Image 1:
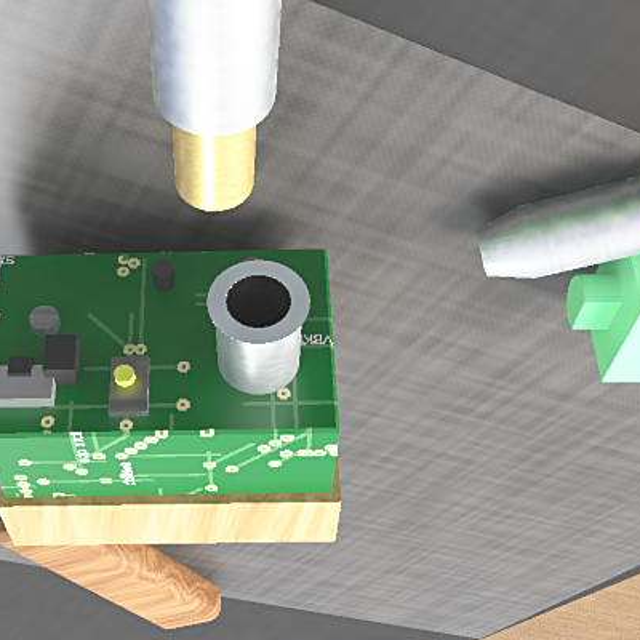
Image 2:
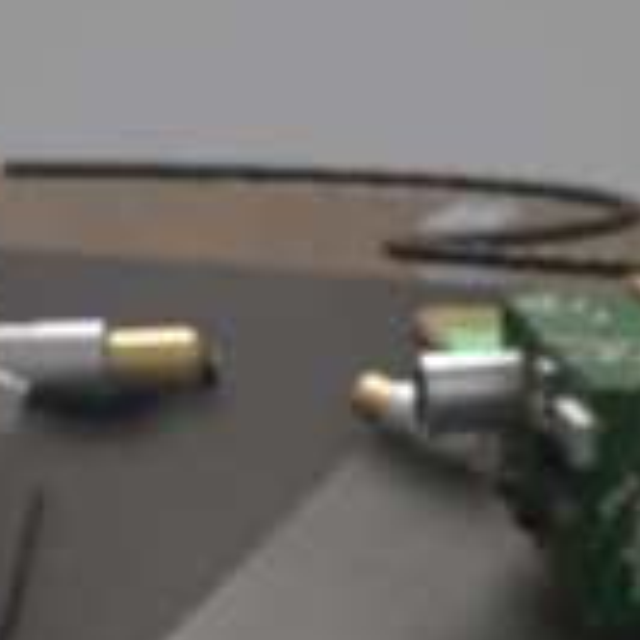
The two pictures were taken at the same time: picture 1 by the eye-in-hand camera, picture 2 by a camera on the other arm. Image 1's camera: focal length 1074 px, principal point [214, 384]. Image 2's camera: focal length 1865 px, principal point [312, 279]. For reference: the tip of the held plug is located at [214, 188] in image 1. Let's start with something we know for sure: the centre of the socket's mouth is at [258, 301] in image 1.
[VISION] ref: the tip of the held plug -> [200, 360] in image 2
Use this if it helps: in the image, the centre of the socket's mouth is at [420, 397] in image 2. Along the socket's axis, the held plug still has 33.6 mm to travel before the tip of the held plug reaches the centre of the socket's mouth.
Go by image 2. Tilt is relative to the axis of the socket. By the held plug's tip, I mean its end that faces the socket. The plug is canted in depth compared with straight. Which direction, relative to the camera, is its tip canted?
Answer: Toward the camera
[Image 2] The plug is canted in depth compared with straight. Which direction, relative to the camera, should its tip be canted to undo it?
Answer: Away from the camera
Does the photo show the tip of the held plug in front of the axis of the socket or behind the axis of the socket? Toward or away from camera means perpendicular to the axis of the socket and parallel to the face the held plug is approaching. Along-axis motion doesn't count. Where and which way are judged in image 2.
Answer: In front
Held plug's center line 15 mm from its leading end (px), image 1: [214, 83]
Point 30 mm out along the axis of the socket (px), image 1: [258, 148]
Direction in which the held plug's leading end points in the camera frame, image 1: [0.00, 0.52, 0.86]
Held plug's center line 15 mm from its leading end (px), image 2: [96, 364]
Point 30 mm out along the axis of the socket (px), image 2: [223, 408]
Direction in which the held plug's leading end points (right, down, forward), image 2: [0.99, -0.04, 0.10]
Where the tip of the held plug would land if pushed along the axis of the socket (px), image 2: [427, 348]
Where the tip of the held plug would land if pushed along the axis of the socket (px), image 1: [223, 356]
